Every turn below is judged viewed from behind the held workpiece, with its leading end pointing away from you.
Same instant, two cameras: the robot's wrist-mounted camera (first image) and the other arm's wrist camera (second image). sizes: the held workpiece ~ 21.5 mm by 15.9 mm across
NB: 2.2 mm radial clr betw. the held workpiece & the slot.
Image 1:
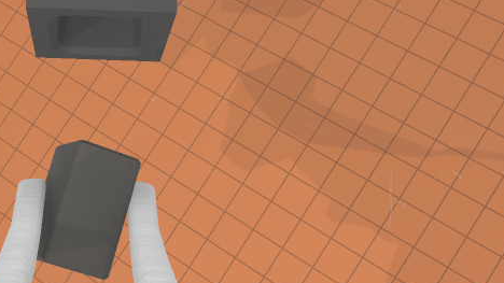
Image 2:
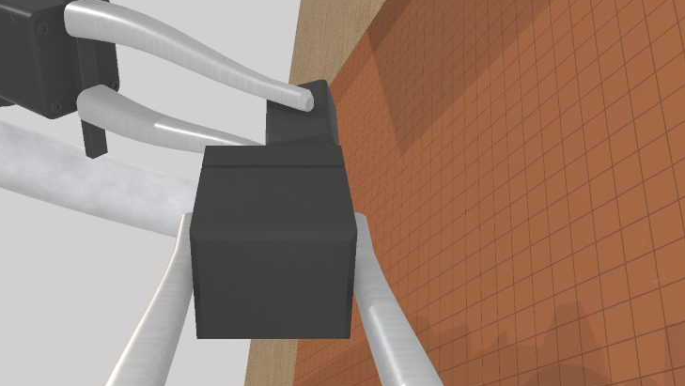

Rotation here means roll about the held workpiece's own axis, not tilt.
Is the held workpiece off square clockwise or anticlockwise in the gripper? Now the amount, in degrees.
18° clockwise

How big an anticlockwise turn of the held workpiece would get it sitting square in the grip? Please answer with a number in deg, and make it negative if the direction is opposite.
18
